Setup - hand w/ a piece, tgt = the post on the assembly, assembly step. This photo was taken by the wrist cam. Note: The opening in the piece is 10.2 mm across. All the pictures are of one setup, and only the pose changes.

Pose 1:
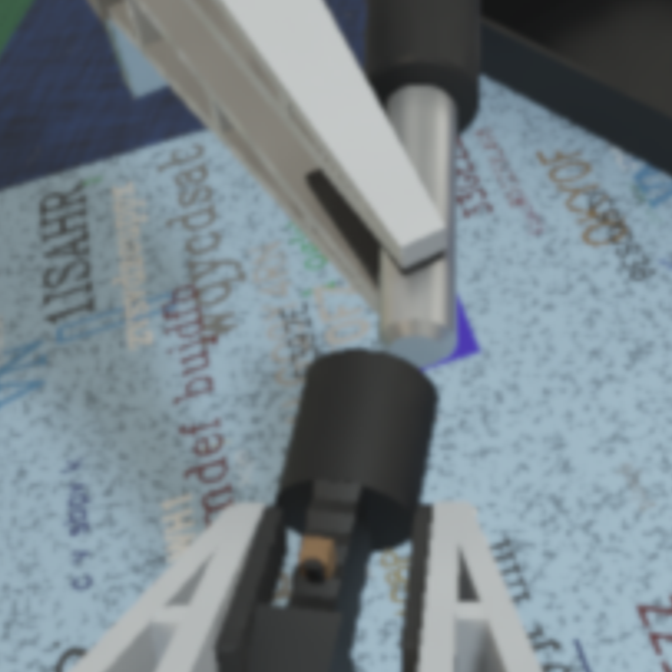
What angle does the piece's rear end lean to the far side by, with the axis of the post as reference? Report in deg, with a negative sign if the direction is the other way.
-2
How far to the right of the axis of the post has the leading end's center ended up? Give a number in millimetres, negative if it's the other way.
-5

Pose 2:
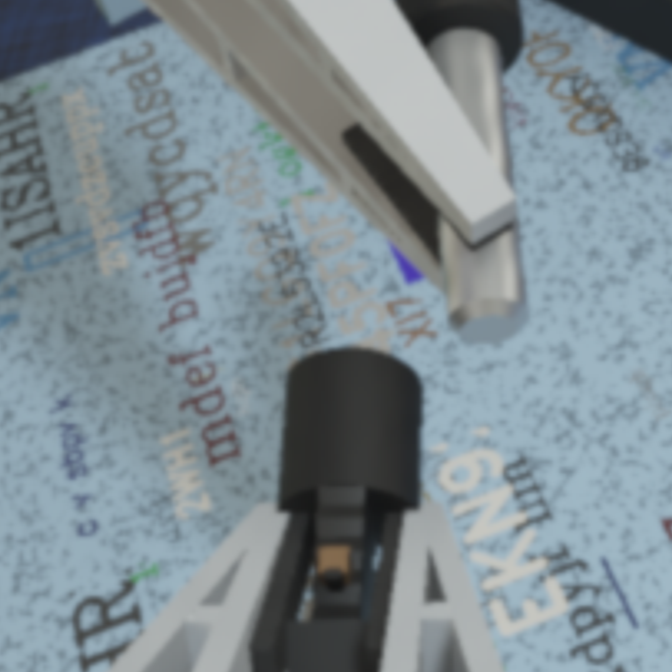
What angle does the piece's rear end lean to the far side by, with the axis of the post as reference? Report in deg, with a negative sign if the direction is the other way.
-6
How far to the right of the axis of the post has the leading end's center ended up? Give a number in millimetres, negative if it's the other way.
-16

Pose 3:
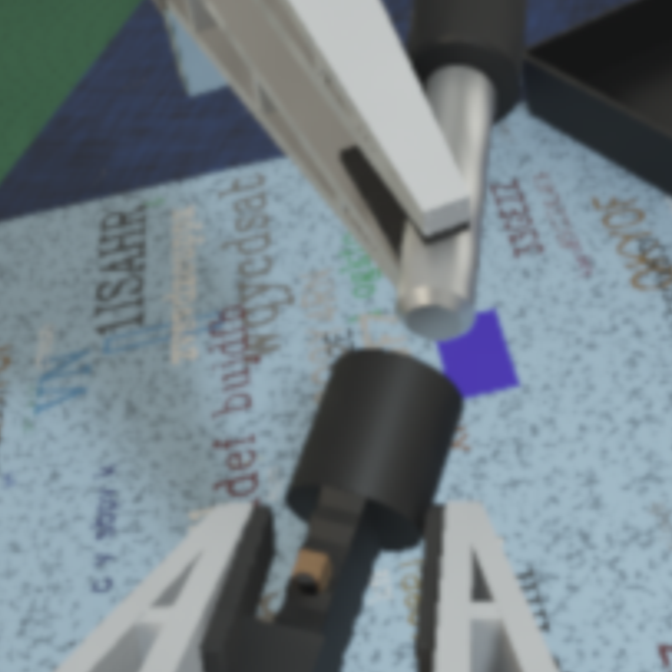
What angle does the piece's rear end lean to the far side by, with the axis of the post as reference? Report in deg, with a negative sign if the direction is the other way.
8
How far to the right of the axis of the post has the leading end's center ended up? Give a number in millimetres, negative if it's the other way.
-3

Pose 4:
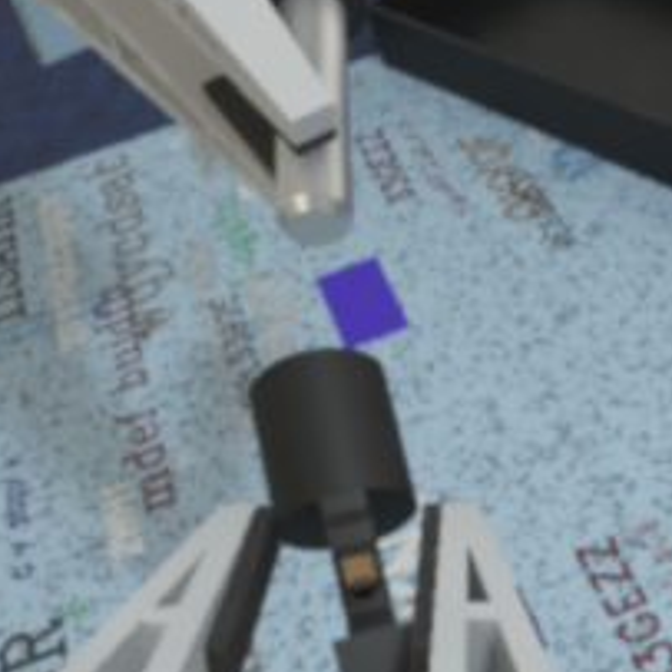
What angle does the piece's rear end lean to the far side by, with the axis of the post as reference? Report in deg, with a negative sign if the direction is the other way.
5
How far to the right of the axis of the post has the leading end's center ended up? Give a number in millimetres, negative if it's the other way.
0

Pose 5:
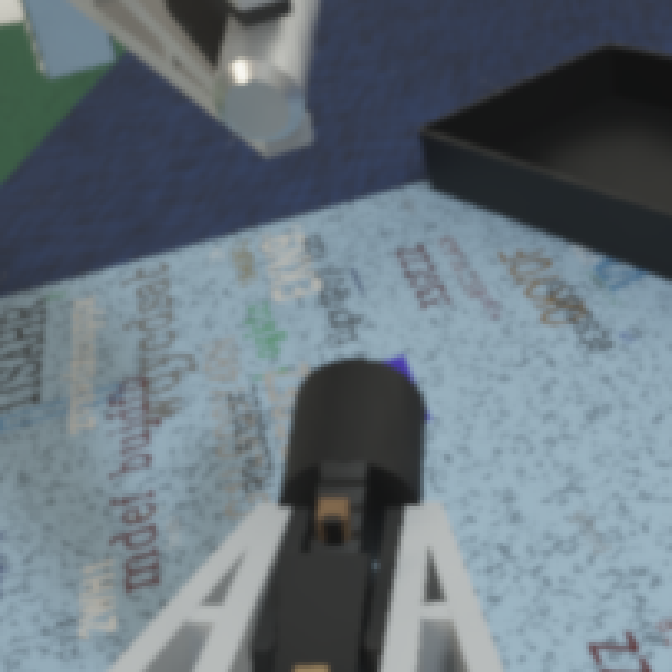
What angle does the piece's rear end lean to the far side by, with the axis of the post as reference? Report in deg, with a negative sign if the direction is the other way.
-5
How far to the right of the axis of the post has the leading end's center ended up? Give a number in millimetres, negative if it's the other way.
15

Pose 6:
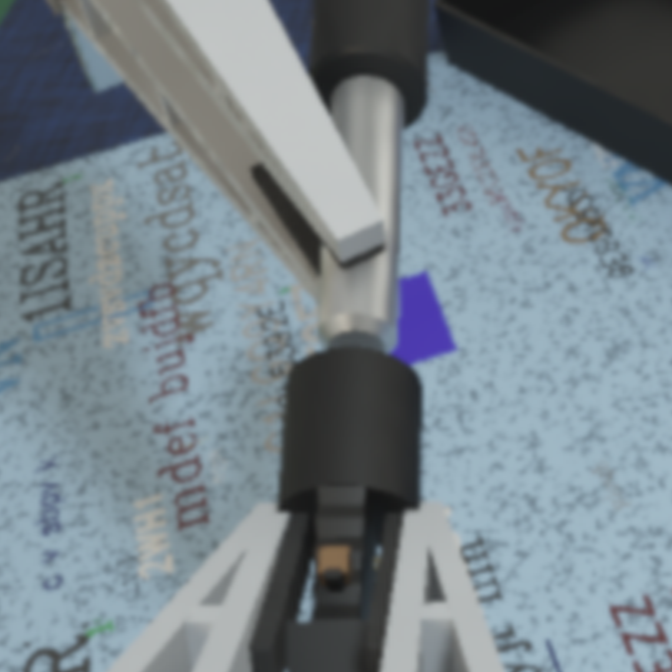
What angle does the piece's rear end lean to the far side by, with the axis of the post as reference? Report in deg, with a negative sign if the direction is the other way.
0
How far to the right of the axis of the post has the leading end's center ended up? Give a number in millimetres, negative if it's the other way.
0

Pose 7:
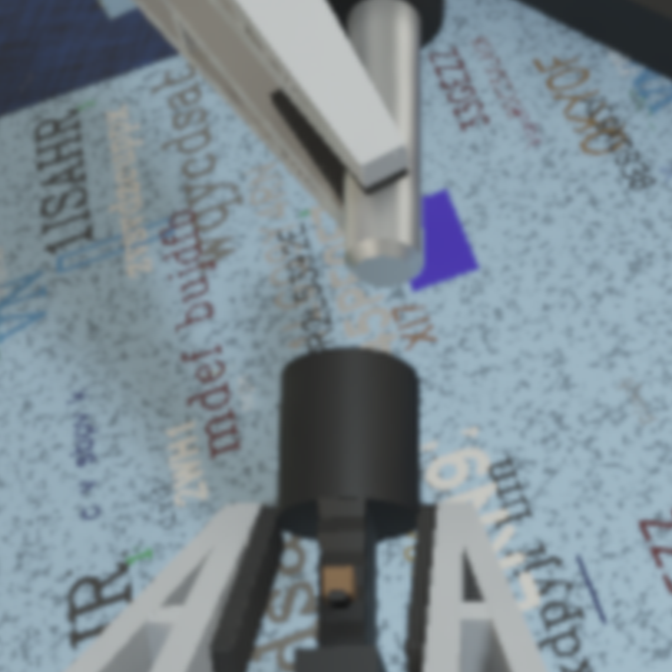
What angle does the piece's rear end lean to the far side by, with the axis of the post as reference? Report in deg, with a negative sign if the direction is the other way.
4
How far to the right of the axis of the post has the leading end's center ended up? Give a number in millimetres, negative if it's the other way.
-4

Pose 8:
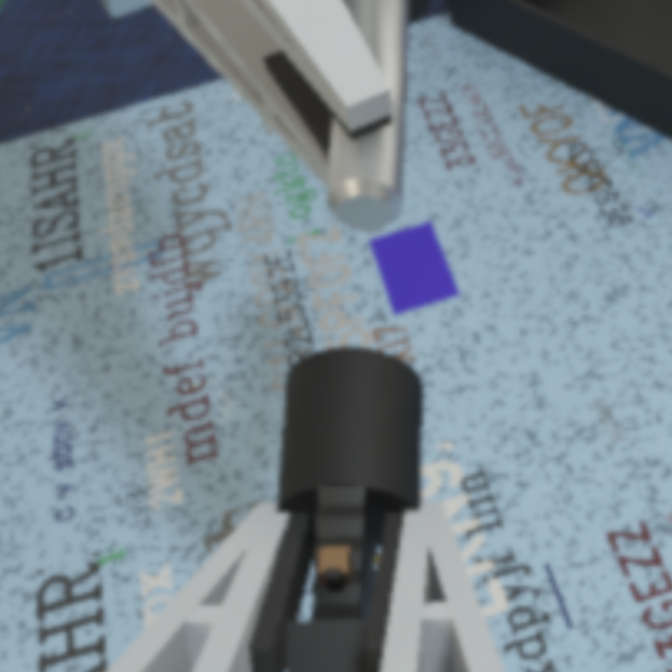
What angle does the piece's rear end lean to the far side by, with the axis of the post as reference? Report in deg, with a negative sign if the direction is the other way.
0
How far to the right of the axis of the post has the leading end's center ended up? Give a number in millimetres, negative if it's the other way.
0
